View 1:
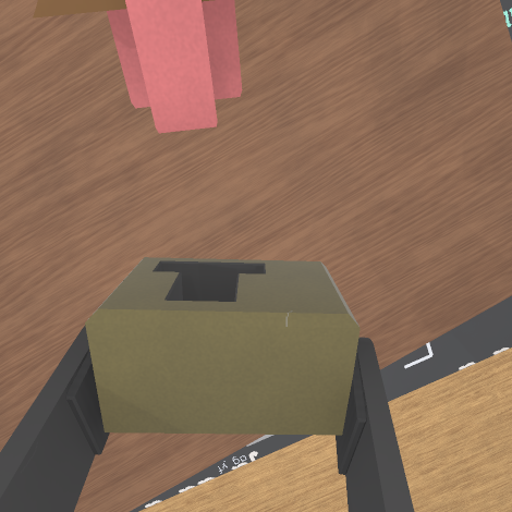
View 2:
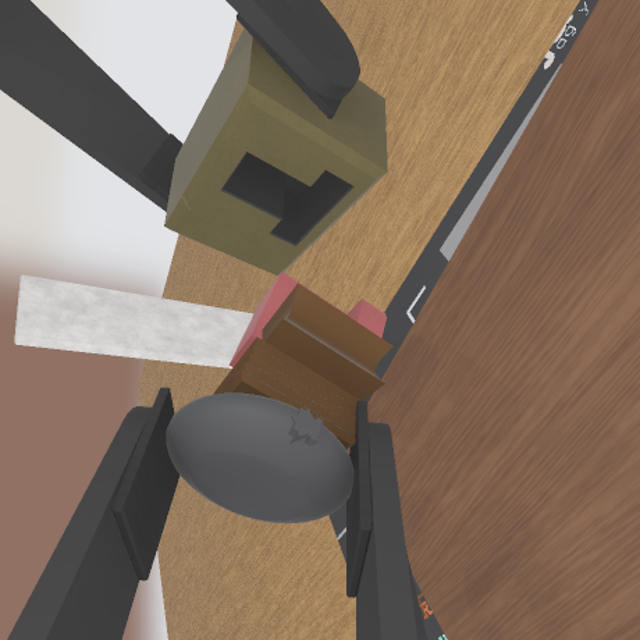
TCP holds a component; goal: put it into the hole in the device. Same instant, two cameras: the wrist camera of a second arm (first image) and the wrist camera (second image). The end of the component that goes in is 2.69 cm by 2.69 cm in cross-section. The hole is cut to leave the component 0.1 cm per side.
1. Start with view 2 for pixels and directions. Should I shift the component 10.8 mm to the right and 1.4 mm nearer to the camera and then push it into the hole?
Not yet. That move goes the wrong way. Tilt the component's tail end 14° to the right and 16° further from the camera, pivoting on its tip. Twist it 6° clockwise, as seen from its tail end. Move the component 10.8 mm to the left and 1.4 mm nearer to the camera. Then guide it straight in.
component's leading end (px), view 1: [188, 110]
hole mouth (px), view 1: [207, 278]
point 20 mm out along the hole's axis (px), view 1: [204, 195]
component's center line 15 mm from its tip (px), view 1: [173, 31]
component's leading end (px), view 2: [314, 315]
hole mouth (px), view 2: [280, 196]
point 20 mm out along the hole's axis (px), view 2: [276, 254]
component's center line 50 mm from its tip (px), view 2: [253, 476]
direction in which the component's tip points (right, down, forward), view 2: [0.27, -0.77, 0.59]
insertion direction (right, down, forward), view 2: [0.04, -0.93, 0.36]
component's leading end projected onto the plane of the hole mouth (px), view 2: [318, 202]
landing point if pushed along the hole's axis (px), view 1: [194, 266]
